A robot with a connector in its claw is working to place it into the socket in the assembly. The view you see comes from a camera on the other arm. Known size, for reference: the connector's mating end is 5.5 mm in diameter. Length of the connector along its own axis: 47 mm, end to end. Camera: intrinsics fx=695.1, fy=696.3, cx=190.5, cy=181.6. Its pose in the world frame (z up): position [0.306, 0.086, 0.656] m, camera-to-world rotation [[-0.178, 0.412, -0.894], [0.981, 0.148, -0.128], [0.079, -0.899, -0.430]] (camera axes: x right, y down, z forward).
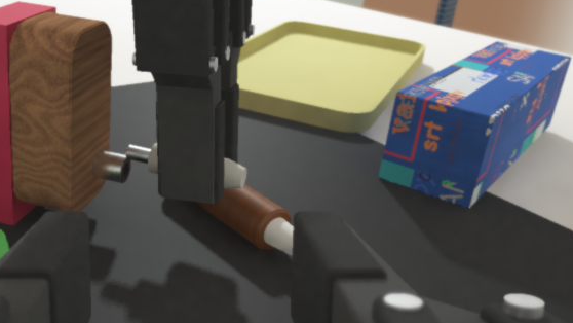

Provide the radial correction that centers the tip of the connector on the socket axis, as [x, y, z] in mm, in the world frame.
[-0.2, 0.0, -7.7]
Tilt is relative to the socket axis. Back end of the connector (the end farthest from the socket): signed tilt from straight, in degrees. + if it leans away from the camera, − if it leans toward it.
-2.9°
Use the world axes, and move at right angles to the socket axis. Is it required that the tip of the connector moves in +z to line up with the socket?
no
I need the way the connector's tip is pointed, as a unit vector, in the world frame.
[-0.18, -0.98, 0.00]
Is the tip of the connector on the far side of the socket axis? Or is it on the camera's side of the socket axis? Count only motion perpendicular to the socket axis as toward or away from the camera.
camera's side
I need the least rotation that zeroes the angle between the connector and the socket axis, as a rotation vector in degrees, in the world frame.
[0, 0, 3]
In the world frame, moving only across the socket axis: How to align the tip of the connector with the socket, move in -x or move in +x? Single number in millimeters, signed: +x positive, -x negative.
-0.2
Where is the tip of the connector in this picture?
[127, 151]
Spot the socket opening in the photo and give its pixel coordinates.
[126, 169]
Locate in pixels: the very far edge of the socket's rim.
[128, 170]
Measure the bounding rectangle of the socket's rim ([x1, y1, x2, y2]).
[123, 162, 129, 177]
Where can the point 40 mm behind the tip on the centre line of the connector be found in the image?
[225, 174]
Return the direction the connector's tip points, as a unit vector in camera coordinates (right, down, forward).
[-0.93, -0.22, 0.28]
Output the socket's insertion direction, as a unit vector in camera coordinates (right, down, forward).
[-0.95, -0.20, 0.23]
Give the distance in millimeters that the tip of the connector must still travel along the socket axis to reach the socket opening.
0.3 mm
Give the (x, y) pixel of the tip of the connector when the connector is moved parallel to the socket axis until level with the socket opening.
[126, 151]
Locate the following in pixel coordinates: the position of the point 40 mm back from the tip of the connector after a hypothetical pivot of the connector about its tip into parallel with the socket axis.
[227, 171]
